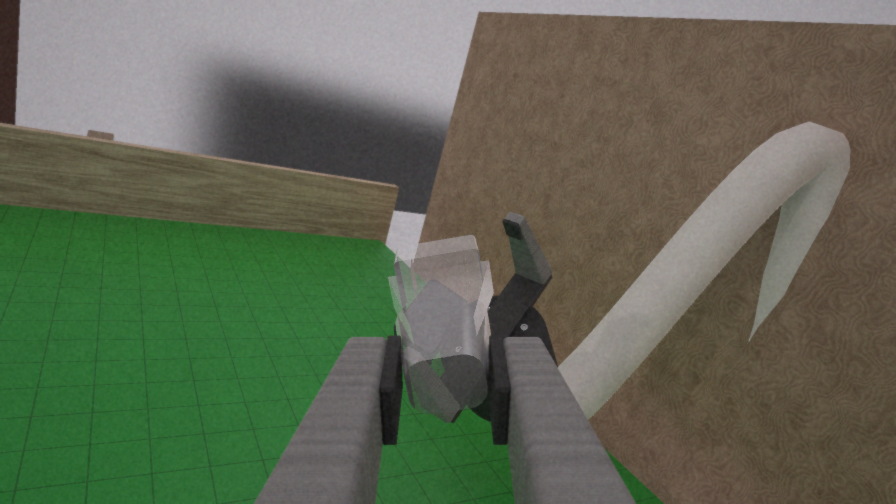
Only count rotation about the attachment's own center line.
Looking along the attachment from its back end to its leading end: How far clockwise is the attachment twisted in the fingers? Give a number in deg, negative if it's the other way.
-9
